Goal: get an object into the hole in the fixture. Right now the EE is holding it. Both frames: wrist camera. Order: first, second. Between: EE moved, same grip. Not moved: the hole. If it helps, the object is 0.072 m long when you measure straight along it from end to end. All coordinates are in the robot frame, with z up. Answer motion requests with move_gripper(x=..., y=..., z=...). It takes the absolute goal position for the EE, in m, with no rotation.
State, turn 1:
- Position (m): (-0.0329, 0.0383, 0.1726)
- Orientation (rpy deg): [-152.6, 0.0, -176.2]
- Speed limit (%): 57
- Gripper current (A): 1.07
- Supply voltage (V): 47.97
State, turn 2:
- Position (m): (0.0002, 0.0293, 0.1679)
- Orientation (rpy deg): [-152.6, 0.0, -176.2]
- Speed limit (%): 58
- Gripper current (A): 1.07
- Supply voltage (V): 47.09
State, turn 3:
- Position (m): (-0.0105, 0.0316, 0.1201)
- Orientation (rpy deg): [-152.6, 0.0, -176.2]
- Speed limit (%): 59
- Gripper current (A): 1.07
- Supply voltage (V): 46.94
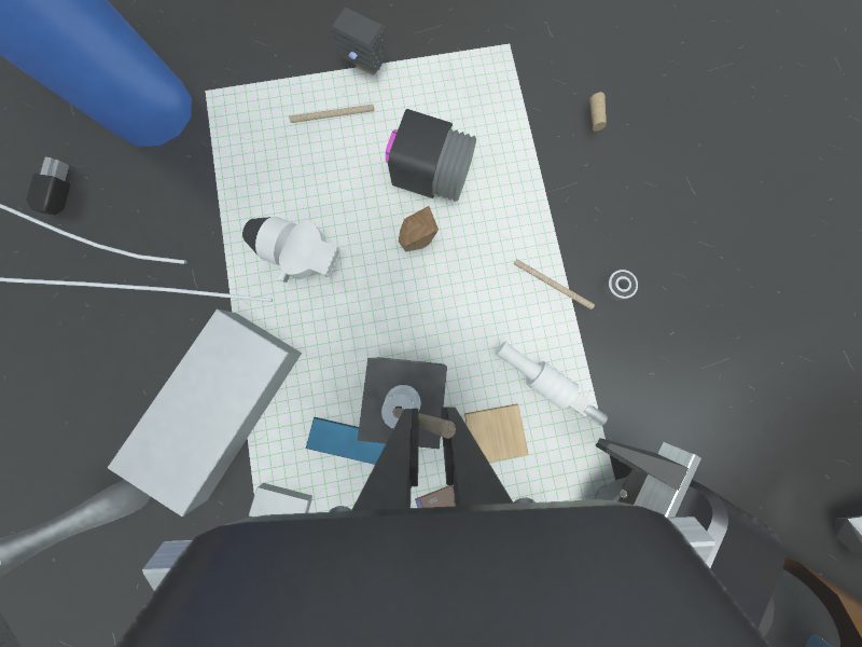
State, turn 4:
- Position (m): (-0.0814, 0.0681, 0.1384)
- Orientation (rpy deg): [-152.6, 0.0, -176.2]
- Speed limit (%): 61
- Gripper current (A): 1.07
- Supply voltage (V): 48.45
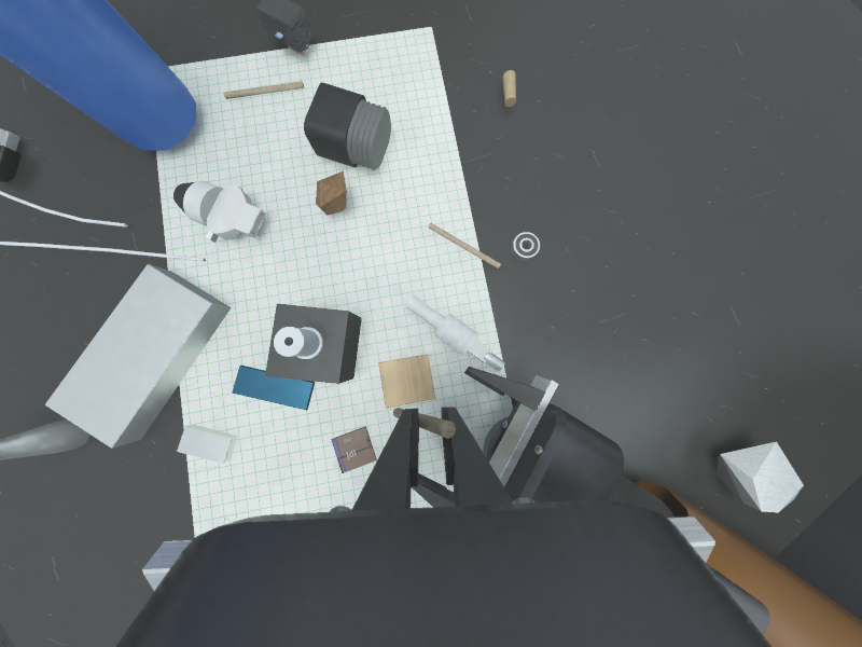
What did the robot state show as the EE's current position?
(-0.0814, 0.0681, 0.1384)
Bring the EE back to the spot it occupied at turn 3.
move_gripper(x=-0.0105, y=0.0316, z=0.1201)
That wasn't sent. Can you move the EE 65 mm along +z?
move_gripper(x=-0.0814, y=0.0681, z=0.2034)
